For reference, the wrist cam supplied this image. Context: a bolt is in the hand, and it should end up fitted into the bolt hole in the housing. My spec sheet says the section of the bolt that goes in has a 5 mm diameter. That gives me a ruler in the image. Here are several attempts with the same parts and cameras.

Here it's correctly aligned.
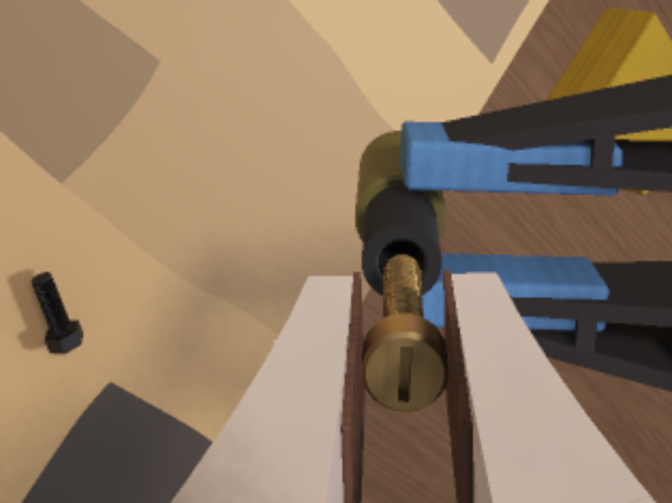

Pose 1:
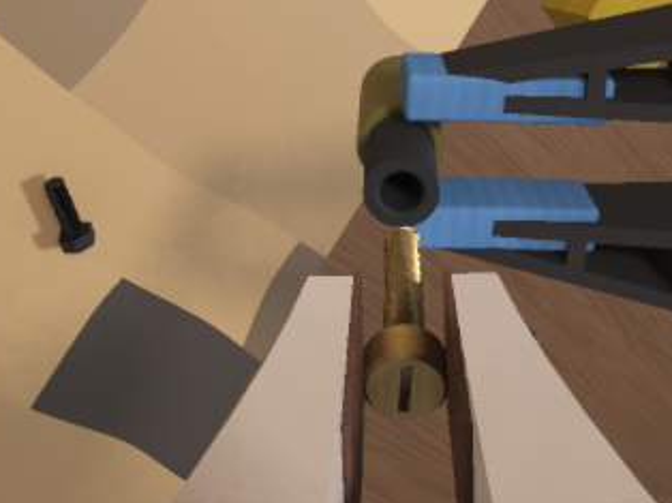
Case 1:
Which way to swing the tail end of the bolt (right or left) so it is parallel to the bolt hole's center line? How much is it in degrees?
0 deg
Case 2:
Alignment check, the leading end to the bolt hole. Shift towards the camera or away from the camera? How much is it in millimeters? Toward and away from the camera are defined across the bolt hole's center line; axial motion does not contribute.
towards, 1.4 mm
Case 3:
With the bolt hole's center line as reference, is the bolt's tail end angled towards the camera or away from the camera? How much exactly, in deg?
away, 7 deg
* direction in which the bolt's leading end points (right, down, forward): [0.04, -0.42, 0.91]

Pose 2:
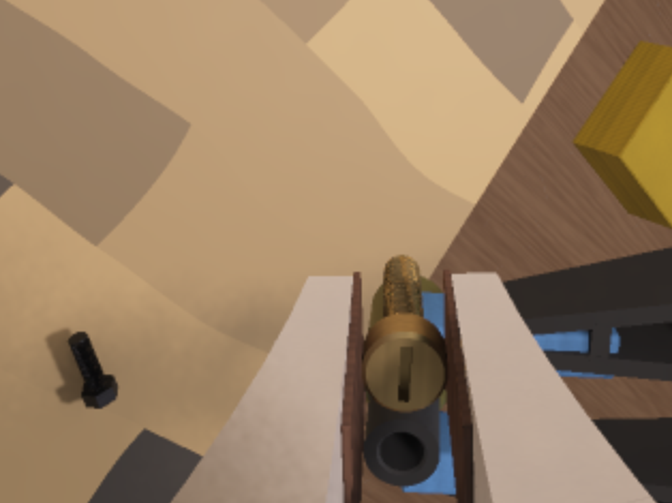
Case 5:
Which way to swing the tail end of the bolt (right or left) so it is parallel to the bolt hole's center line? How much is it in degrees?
left, 2 deg
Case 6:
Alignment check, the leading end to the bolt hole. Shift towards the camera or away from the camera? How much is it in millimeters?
away, 29.4 mm
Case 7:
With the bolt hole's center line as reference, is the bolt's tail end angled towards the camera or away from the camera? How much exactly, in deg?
towards, 3 deg
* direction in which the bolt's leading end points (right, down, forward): [0.04, -0.20, 0.98]

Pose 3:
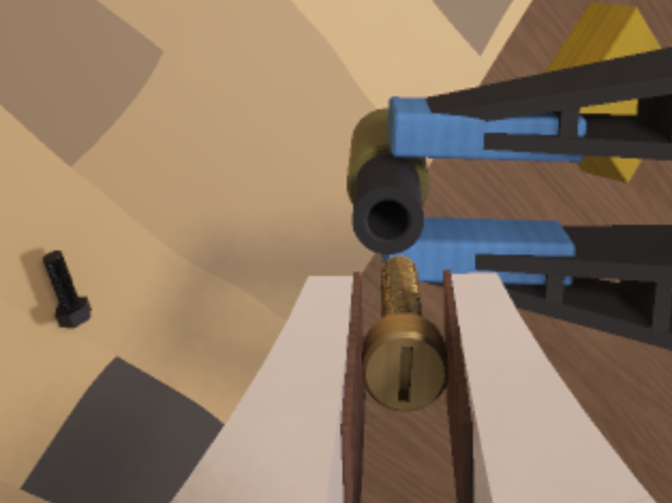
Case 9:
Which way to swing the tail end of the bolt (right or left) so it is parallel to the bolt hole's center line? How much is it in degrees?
left, 1 deg
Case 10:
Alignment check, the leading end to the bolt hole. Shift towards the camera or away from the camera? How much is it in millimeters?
away, 0.1 mm
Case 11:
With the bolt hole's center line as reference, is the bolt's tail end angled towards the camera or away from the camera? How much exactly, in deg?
0 deg
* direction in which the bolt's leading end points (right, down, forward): [0.02, -0.20, 0.98]

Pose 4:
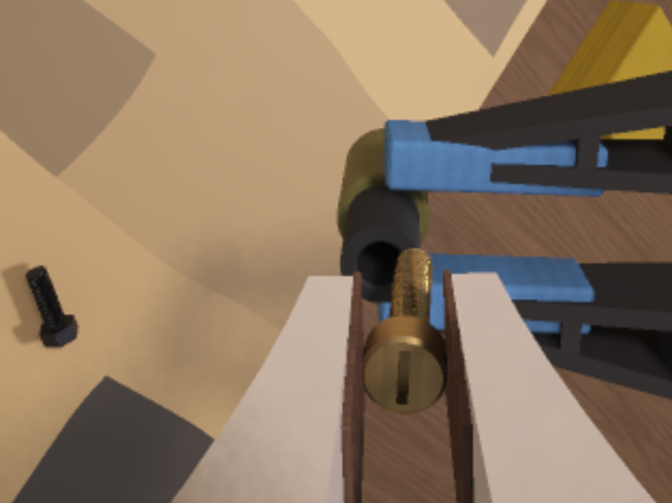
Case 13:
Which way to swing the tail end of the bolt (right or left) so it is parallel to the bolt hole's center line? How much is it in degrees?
right, 3 deg
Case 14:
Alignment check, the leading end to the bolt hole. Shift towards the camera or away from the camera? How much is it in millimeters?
away, 0.4 mm
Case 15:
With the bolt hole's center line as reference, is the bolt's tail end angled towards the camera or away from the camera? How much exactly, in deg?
away, 3 deg
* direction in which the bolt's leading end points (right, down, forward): [0.10, -0.25, 0.96]

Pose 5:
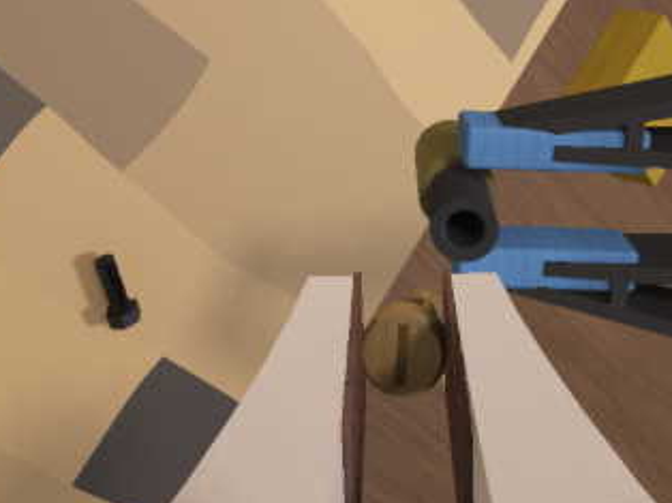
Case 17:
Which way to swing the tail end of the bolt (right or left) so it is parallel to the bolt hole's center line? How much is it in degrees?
right, 5 deg
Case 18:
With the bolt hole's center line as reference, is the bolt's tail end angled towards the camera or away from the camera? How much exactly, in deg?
towards, 15 deg
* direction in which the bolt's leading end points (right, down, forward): [0.16, 0.05, 0.99]

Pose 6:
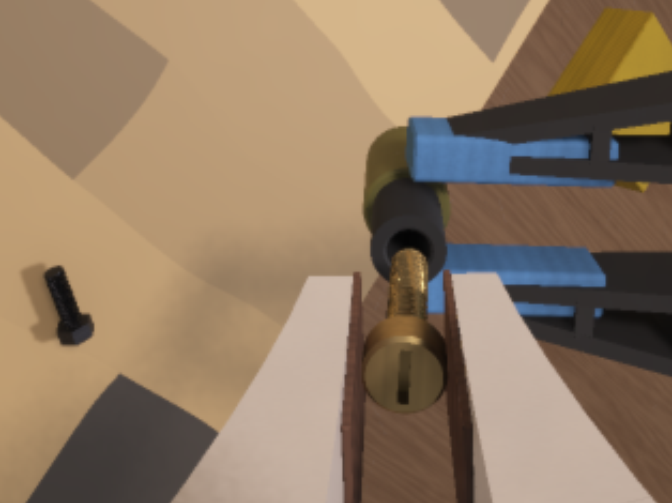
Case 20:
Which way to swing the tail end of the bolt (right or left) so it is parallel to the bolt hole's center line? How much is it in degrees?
right, 2 deg
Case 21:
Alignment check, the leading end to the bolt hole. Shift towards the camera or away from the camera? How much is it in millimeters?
away, 2.0 mm
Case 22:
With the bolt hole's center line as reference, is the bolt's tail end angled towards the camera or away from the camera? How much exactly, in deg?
away, 3 deg
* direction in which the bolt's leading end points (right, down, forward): [0.08, -0.24, 0.97]
